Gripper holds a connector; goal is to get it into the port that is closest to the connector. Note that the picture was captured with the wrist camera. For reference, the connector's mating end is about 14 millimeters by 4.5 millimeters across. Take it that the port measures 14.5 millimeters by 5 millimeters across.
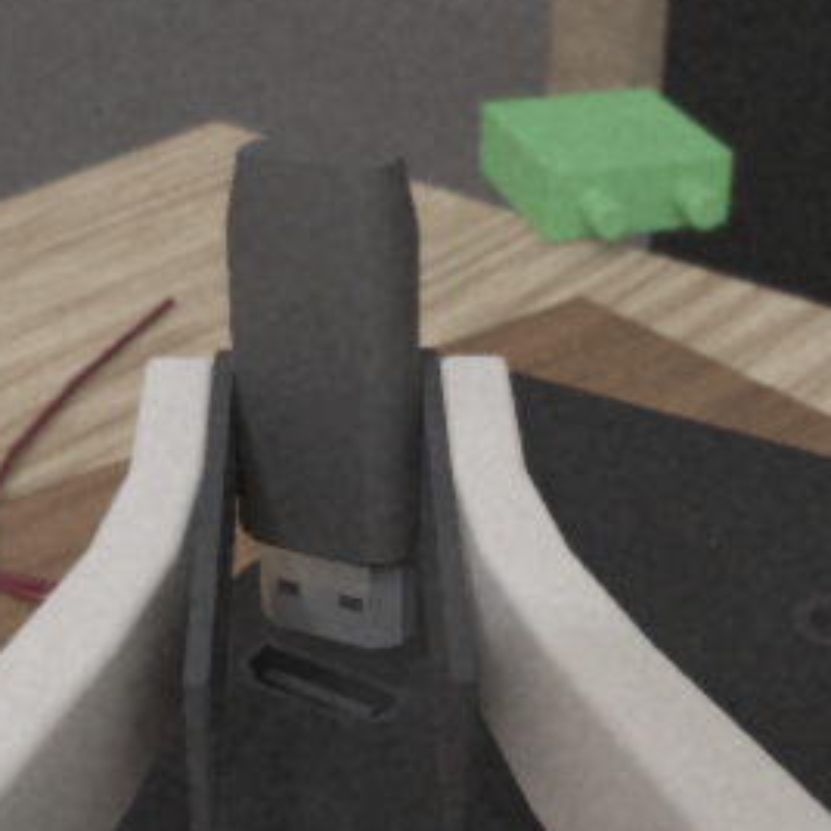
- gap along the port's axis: 6.9 mm
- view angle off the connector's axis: 60°
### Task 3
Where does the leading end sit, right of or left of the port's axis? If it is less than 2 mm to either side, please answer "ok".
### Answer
ok
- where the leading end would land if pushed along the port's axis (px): [333, 689]
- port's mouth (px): [317, 684]
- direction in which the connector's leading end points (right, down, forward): [0.03, 0.94, 0.34]
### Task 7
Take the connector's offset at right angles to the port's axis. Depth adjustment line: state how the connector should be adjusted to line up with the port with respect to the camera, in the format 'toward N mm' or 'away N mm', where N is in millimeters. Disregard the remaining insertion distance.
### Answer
away 0.7 mm
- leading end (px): [332, 626]
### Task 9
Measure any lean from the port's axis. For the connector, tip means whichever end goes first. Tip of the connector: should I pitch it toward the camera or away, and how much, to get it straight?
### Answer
Away, 5°
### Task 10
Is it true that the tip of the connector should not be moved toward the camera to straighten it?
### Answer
Yes
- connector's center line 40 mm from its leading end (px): [320, 191]
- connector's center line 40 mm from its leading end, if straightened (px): [327, 207]
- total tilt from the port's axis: 6°
